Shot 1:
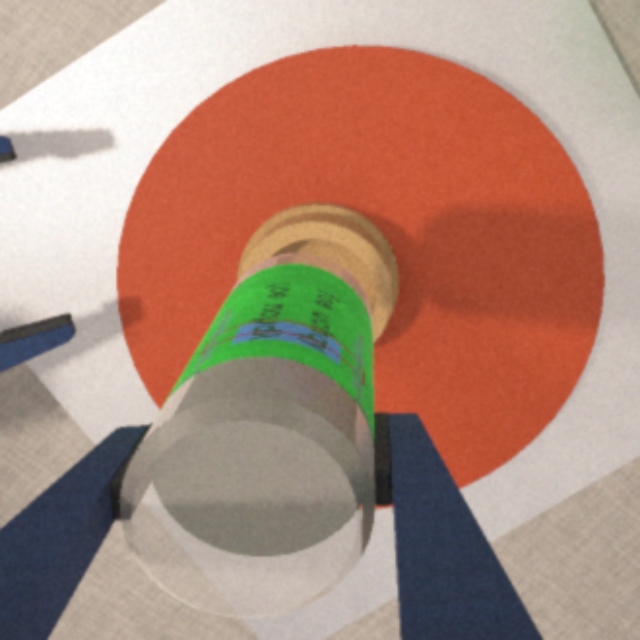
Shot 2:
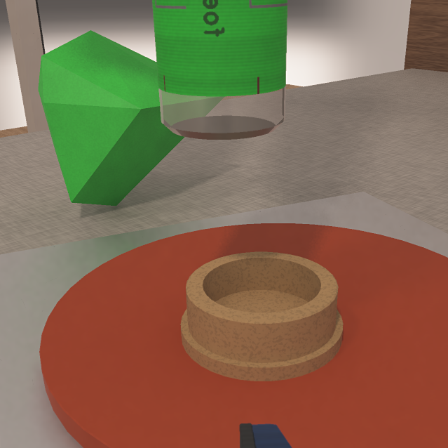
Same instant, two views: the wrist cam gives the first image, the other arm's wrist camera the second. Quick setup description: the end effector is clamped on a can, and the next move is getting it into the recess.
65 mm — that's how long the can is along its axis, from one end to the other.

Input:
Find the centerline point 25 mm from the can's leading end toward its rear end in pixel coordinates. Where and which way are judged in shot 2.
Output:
[220, 13]

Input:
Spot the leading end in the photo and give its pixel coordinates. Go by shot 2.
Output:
[223, 126]

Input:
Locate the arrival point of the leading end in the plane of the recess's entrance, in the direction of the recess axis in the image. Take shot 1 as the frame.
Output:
[314, 263]

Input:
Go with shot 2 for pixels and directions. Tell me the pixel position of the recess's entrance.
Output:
[261, 282]

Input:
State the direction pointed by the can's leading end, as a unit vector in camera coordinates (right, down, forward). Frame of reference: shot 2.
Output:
[0.01, 0.90, 0.44]

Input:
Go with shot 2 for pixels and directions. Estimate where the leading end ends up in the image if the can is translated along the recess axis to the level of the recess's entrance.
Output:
[227, 280]

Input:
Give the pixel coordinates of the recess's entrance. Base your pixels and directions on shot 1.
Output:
[315, 297]

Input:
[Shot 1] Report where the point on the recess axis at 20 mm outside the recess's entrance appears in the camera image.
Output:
[309, 324]

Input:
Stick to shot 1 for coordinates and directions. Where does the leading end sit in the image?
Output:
[299, 320]

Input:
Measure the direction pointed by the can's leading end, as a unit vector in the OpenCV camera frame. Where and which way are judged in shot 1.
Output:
[-0.07, -0.23, 0.97]

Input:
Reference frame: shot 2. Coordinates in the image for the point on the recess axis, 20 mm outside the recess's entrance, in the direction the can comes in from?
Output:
[261, 213]

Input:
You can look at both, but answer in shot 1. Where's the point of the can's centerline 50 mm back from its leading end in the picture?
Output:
[264, 452]

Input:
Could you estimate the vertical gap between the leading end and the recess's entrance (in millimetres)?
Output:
41.7 mm

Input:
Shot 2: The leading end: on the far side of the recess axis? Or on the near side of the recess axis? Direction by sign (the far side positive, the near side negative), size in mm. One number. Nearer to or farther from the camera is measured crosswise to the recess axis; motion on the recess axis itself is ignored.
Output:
1.3

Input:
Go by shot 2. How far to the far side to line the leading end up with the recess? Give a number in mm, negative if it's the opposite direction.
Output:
-1.3

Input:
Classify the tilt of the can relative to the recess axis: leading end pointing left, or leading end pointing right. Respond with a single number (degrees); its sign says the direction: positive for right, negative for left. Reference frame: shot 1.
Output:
0

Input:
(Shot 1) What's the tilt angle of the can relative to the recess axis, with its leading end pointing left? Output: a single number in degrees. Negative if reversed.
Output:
0
